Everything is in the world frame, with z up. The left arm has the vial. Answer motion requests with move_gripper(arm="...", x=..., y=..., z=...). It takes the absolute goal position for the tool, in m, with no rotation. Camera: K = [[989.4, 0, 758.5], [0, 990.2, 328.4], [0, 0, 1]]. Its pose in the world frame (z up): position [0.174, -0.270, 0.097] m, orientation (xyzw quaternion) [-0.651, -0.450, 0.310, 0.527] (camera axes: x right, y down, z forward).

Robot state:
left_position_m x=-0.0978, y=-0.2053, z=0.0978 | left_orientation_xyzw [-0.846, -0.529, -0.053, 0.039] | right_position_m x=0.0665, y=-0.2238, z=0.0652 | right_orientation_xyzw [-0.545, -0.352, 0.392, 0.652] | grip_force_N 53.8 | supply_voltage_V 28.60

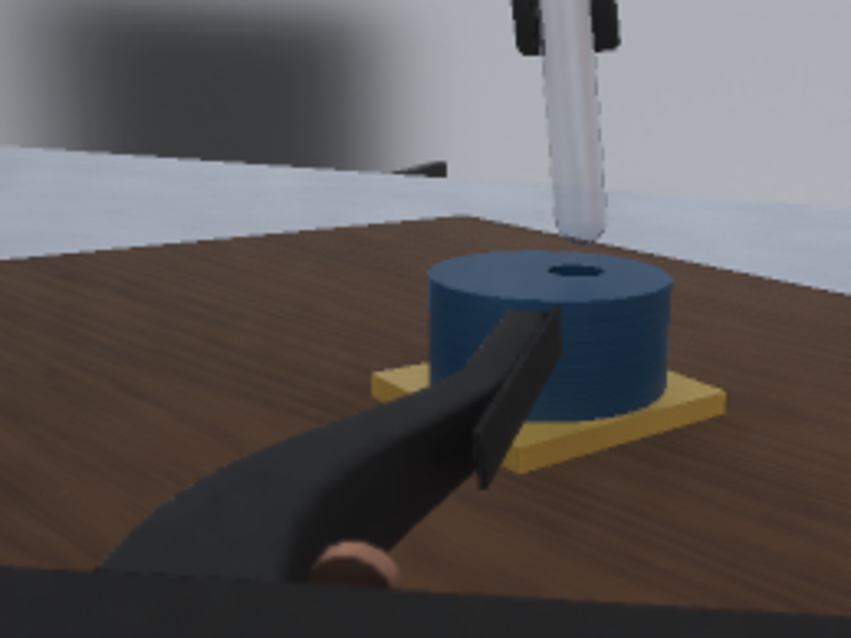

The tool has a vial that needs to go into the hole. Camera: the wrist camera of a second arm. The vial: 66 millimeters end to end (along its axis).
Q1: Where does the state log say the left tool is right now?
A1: x=-0.0978, y=-0.2053, z=0.0978
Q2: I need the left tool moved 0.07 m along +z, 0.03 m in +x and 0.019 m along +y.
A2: move_gripper(arm="left", x=-0.0678, y=-0.1863, z=0.1678)
